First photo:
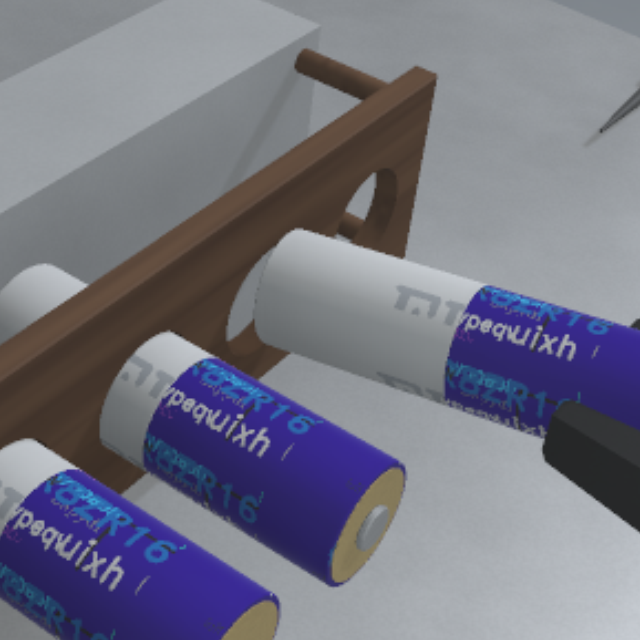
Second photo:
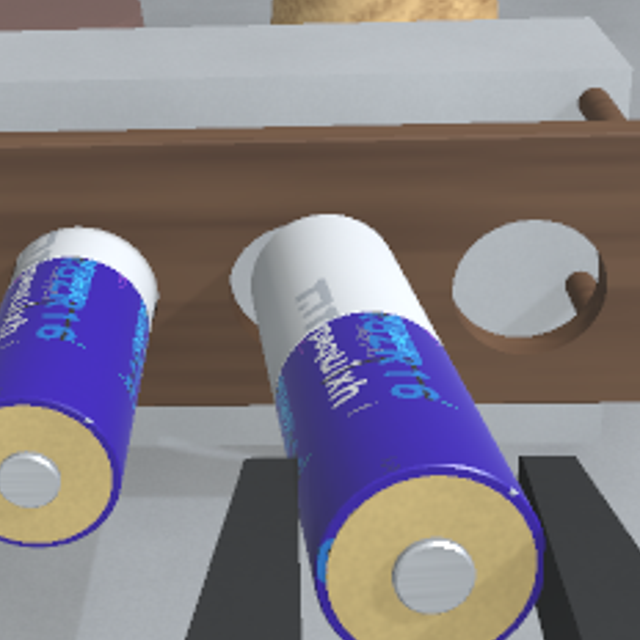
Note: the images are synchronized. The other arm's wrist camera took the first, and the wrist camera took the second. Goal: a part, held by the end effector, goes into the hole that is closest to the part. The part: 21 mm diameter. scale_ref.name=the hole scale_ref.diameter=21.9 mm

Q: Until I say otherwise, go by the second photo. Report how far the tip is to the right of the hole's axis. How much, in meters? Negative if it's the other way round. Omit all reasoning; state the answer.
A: 0.0029

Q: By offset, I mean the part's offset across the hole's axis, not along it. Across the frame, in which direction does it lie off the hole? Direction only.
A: right

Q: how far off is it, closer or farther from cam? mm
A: closer, 2.1 mm
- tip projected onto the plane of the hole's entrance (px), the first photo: [275, 282]
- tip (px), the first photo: [283, 286]
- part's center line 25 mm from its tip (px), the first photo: [412, 327]

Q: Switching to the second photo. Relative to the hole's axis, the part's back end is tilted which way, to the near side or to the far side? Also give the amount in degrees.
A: 6 deg to the near side

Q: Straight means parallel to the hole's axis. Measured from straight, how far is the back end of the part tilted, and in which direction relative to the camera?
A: 6°, toward the camera

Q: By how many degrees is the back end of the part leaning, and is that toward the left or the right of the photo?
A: 6°, toward the right.

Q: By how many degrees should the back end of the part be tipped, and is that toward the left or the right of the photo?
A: 6°, toward the left.
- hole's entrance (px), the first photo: [265, 299]
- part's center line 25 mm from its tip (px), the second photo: [351, 357]
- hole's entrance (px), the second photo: [304, 291]
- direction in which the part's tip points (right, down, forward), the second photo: [-0.06, -0.26, 0.97]
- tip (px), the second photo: [324, 283]
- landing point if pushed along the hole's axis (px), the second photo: [323, 277]
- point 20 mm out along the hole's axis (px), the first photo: [360, 350]

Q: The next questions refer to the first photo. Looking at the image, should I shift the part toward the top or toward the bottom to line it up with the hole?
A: Shift it toward the bottom of the image.

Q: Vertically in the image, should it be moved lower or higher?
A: Lower

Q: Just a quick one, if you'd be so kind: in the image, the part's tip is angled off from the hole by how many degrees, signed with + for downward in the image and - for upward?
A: +9°

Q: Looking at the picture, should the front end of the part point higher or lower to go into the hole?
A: higher
